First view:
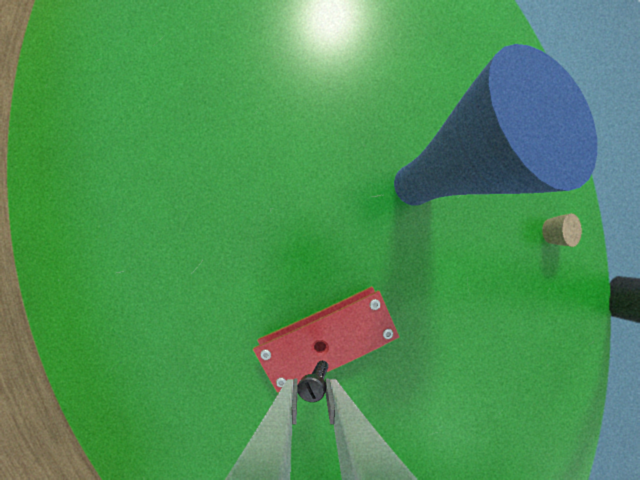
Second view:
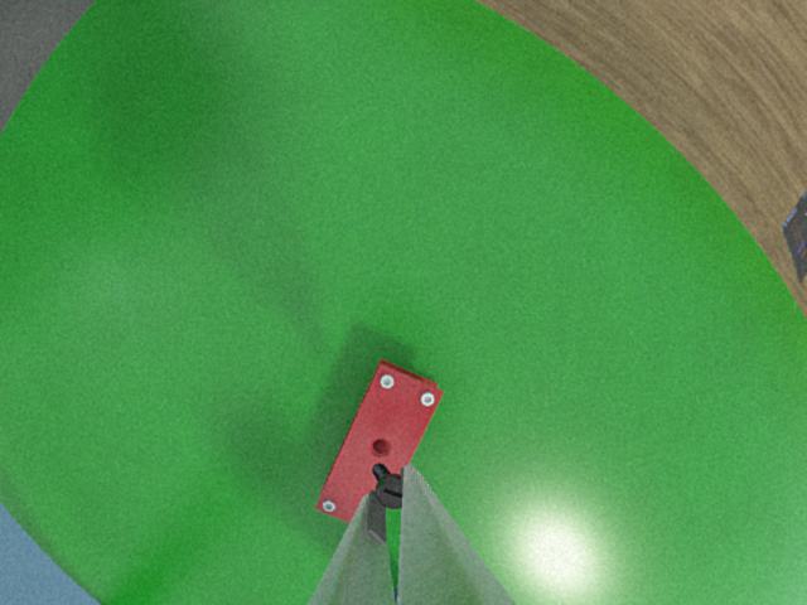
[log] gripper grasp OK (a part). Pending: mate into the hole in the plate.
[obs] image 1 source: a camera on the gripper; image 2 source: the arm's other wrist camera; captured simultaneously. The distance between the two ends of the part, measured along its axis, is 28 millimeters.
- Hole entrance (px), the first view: [320, 348]
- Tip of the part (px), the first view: [322, 365]
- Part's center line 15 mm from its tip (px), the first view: [316, 377]
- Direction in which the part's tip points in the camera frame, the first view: [0.16, 0.02, 0.99]
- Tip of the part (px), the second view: [379, 469]
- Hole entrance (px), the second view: [380, 447]
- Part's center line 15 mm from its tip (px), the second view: [387, 481]
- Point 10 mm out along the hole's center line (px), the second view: [380, 455]
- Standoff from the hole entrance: 25 mm
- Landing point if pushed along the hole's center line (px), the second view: [379, 447]
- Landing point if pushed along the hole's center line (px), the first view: [320, 348]
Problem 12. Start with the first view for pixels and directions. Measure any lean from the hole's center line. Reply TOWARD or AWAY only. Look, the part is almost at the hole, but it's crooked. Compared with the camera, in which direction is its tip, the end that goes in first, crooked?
AWAY
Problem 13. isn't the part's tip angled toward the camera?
no
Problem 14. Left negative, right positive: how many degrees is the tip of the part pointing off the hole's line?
13°
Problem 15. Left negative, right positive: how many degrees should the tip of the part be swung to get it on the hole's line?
-13°
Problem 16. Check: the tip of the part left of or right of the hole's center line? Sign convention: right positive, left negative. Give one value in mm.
0
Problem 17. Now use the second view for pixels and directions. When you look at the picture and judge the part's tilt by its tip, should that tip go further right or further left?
The tip should go further right.
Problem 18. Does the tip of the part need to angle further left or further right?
Further right
